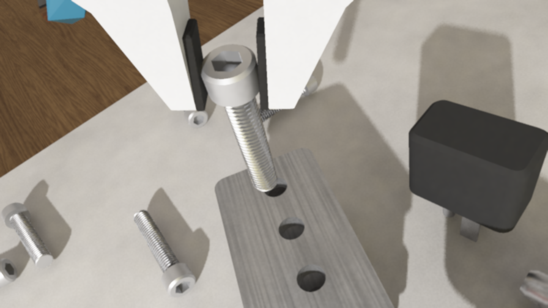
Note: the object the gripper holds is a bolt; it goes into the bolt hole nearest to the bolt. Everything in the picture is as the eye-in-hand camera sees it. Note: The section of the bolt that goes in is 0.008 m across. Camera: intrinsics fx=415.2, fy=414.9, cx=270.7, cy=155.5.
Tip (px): x=265, y=181
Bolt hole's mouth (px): x=291, y=228
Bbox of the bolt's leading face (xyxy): [253, 170, 277, 191]
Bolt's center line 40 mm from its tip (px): x=236, y=90
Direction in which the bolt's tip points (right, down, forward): [0.16, 0.57, 0.81]
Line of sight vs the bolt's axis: 33°
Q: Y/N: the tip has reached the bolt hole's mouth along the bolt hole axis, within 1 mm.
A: No
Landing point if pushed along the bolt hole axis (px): x=282, y=222
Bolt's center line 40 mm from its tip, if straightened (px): x=222, y=77
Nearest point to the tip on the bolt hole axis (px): x=275, y=186
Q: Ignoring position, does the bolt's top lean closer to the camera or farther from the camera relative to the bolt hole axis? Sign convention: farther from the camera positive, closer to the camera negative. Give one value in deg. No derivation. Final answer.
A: -9
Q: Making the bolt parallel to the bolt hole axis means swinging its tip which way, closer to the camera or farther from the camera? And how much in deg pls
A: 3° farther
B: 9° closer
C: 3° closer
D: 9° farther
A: B
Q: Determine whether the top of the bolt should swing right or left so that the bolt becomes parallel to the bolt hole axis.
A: Left
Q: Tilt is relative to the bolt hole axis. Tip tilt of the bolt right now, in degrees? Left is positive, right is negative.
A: +3°
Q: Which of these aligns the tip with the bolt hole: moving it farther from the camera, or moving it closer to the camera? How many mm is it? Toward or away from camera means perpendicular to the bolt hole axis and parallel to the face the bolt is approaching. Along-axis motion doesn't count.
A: Closer, 3.4 mm
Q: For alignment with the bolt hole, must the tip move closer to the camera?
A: Yes
